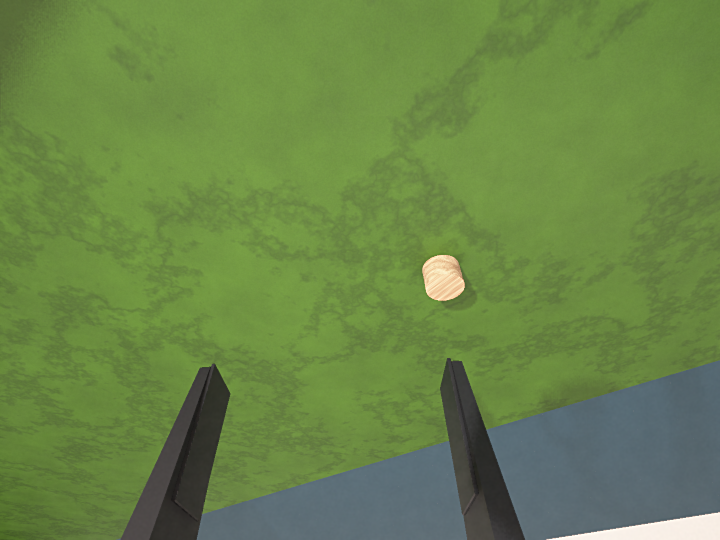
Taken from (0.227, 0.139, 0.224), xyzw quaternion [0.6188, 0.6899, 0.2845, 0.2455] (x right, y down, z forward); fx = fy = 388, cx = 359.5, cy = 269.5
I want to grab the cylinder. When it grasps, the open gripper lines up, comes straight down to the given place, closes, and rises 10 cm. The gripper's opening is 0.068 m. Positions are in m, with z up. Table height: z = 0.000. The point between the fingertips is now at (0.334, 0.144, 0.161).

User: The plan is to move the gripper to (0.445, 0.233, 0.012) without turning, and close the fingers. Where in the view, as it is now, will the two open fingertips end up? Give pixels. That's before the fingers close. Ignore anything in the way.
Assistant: (399, 289) and (484, 287)

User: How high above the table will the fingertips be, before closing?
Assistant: 0.012 m

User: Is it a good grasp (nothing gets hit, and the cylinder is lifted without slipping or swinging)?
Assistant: Yes.
